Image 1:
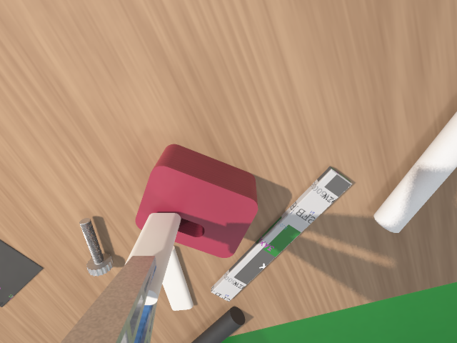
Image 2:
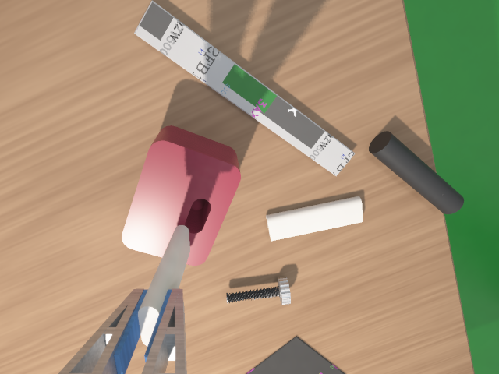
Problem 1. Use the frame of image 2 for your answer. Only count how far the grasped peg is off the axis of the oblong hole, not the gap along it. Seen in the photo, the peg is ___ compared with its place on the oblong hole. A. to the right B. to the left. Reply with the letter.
B
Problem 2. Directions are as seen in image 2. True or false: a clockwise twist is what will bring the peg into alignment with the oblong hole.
True
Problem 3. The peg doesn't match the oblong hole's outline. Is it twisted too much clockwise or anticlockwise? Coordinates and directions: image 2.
anticlockwise
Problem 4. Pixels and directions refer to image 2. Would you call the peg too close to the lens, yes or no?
No
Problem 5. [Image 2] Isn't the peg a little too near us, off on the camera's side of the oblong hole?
No
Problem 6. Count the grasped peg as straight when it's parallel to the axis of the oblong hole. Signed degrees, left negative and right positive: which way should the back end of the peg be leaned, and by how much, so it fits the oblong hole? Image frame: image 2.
+6°
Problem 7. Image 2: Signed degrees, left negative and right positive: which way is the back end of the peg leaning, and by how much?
-6°
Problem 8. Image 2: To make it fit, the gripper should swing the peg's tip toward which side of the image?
Left
